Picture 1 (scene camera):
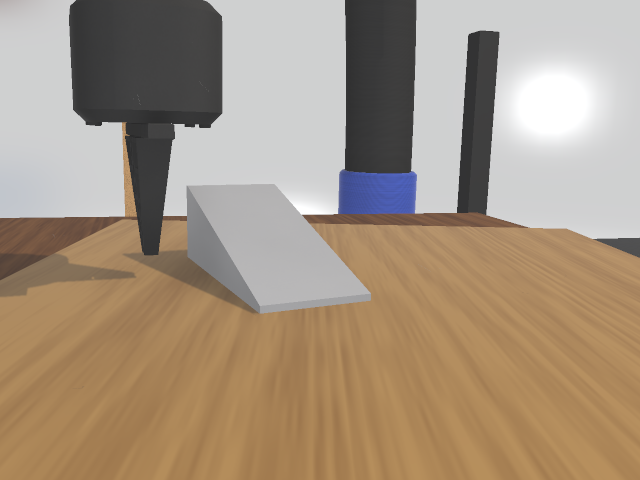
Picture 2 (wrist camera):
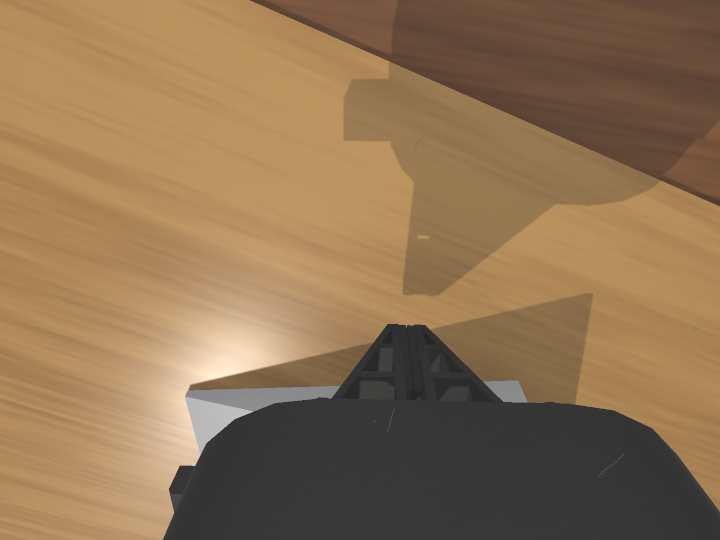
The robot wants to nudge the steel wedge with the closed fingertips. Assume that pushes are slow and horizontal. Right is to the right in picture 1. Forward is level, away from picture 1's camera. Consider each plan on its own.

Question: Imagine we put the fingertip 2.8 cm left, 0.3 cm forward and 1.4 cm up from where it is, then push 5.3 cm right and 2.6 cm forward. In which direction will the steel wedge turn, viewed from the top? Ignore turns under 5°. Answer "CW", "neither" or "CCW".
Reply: CW

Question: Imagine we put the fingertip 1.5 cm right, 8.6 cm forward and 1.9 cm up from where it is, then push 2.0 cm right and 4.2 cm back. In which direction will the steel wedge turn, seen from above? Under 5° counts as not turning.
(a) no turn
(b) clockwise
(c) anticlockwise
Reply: a

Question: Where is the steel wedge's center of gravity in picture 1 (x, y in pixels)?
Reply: (256, 243)

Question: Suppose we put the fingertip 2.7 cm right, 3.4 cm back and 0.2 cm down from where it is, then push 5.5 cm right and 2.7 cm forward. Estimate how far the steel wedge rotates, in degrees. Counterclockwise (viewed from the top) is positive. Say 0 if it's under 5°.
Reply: 42

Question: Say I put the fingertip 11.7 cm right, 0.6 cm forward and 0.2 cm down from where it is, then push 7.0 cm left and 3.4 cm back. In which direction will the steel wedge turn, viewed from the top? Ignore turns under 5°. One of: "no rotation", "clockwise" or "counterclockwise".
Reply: clockwise

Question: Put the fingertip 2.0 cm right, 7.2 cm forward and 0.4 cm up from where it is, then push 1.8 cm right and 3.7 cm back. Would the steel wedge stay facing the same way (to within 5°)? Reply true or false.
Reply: true
